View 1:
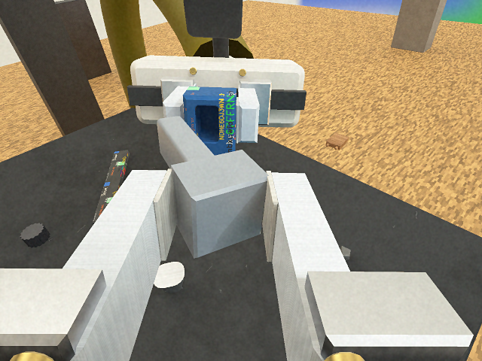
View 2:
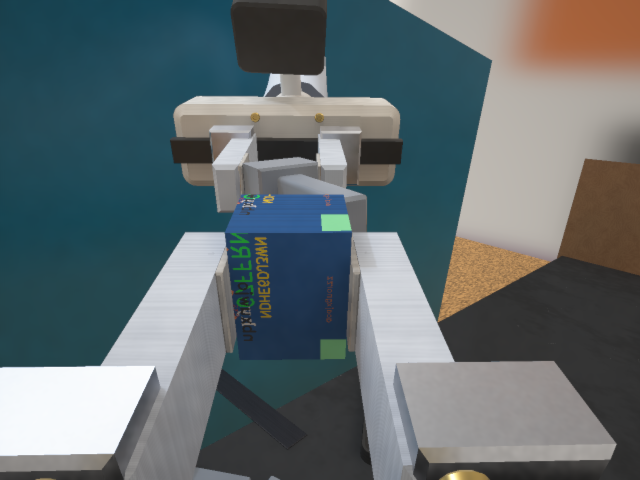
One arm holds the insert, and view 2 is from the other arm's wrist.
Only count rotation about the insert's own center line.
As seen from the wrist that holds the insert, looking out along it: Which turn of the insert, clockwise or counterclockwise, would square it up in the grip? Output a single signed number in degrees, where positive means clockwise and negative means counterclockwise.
-2
